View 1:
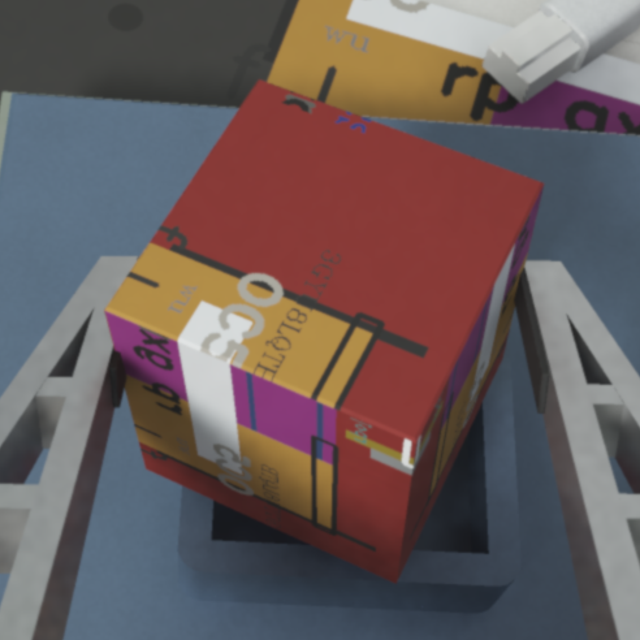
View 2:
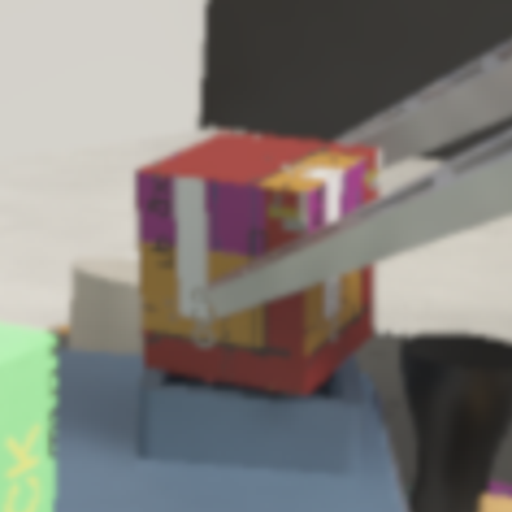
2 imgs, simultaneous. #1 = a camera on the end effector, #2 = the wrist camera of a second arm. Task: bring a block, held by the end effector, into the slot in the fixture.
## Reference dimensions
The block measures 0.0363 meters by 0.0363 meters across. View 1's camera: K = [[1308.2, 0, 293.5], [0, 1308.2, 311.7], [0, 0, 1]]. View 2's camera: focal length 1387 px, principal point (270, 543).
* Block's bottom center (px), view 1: (328, 413)
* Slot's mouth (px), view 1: (351, 417)
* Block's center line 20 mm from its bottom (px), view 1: (329, 338)
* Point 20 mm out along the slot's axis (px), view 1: (370, 357)
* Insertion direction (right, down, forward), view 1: [-0.08, 0.45, 0.89]
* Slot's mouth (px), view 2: (253, 367)
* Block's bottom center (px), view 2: (261, 352)
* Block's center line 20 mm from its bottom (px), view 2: (261, 259)
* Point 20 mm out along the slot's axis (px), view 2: (261, 274)
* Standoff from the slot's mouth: 4.4 mm
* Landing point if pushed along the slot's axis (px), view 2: (260, 372)
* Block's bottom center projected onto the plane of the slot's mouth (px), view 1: (325, 425)
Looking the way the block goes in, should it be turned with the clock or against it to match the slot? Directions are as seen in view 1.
Against it
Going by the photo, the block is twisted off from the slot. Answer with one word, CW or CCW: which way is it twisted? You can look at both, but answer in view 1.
CW
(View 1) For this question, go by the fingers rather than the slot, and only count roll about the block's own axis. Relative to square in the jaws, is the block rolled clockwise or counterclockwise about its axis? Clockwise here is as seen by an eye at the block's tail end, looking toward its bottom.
Clockwise
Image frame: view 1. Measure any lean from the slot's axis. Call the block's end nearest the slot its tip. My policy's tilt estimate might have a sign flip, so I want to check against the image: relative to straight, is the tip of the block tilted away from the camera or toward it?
The tip is tilted toward the camera.
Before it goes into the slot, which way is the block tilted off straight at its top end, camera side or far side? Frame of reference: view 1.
Far side
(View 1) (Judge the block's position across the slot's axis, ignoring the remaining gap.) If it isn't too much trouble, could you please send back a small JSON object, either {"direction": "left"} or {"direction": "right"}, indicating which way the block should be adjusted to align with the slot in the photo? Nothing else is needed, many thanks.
{"direction": "right"}
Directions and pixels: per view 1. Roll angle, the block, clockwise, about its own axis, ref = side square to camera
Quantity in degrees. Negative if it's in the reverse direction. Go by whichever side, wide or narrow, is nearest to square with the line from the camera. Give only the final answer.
25
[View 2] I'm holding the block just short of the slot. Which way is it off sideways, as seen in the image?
Right.
